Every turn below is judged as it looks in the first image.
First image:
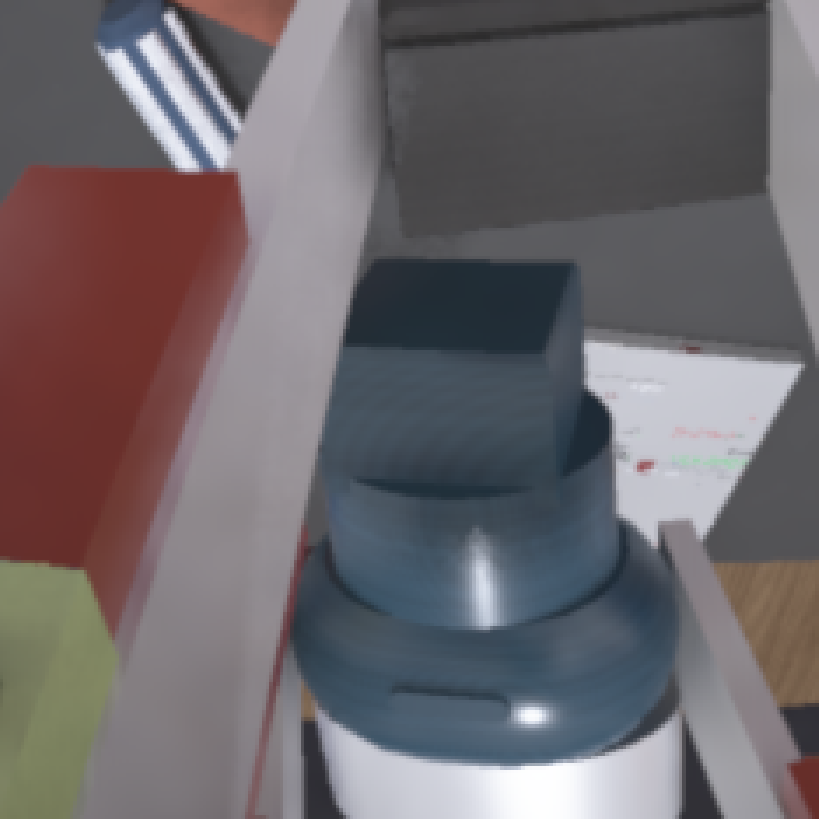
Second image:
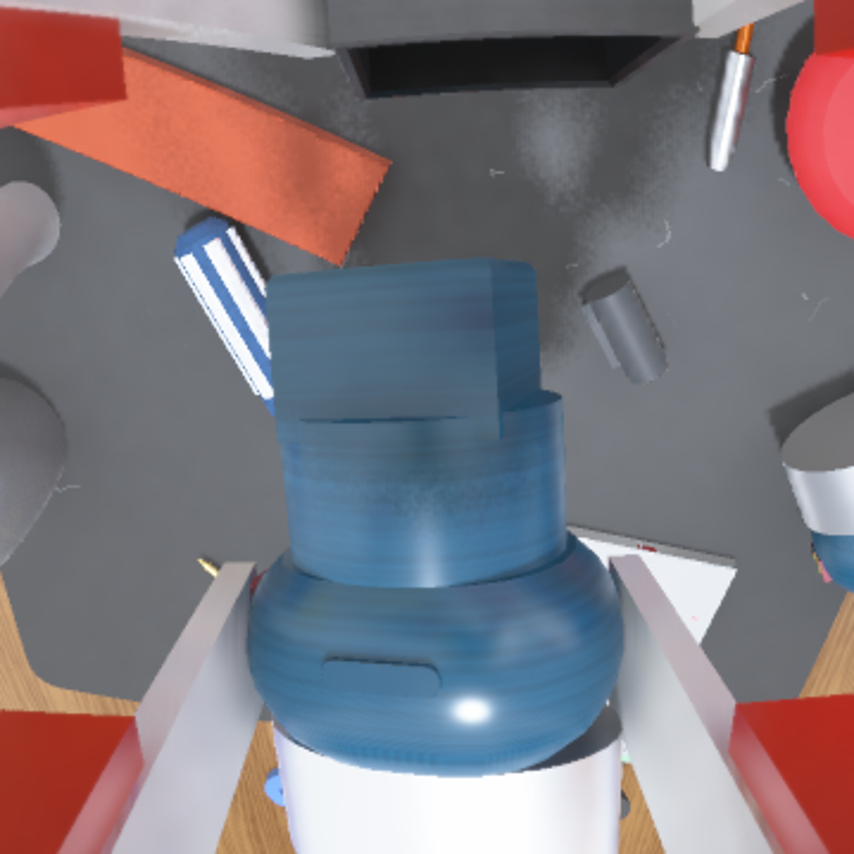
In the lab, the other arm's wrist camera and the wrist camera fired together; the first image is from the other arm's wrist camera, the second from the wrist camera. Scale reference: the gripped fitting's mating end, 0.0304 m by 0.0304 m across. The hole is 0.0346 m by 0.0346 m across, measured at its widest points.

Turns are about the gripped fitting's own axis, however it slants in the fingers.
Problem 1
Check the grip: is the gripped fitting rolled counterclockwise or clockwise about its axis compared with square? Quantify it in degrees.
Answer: Clockwise, 17°
